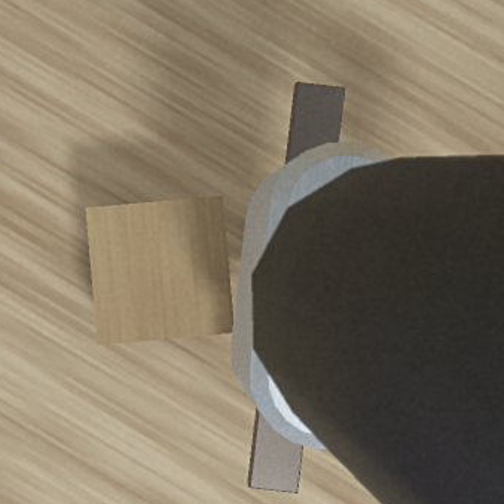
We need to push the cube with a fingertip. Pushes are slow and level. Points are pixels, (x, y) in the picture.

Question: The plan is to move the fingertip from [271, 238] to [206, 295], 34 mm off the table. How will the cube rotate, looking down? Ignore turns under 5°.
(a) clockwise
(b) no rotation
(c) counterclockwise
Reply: a
